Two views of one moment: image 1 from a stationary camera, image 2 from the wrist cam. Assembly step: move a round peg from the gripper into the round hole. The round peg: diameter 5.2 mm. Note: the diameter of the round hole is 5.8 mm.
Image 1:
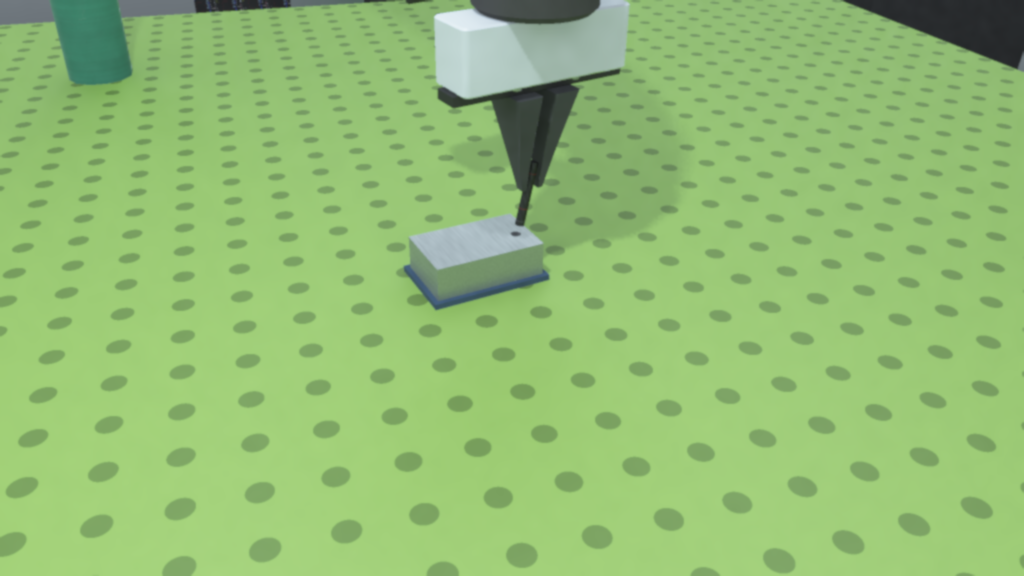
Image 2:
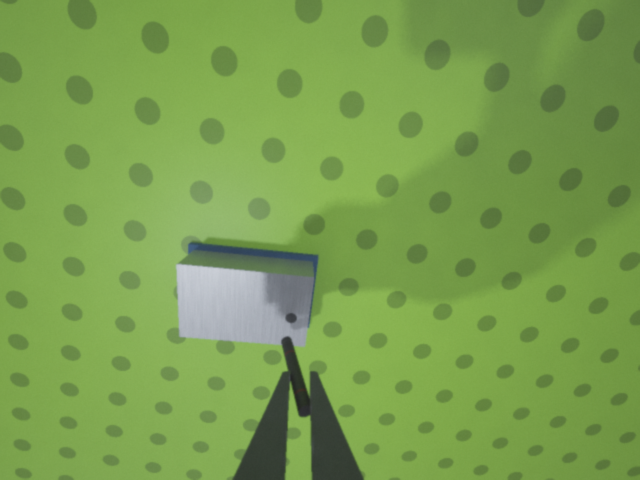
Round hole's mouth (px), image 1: (515,233)
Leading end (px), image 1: (519,224)
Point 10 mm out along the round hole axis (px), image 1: (516,217)
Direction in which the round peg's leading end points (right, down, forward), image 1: [-0.21, 0.89, 0.40]
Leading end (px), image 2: (286,341)
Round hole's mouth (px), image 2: (291,318)
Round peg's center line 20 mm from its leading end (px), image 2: (295,374)
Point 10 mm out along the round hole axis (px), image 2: (290,331)
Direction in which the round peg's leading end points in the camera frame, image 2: [-0.26, -0.28, 0.92]
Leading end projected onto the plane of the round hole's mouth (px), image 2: (287,328)
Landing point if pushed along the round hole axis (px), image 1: (519,239)
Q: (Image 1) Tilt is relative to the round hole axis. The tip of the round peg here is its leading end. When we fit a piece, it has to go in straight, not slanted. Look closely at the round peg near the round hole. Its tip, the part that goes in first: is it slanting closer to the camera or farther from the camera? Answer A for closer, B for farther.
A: A
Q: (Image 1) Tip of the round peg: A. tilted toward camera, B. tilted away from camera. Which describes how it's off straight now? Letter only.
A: A
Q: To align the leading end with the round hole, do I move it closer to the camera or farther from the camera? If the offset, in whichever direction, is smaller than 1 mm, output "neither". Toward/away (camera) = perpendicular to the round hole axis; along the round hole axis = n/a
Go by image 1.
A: Farther
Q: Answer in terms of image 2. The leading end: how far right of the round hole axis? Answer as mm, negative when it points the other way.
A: -1.3
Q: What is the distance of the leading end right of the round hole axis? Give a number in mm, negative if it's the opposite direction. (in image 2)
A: -1.3
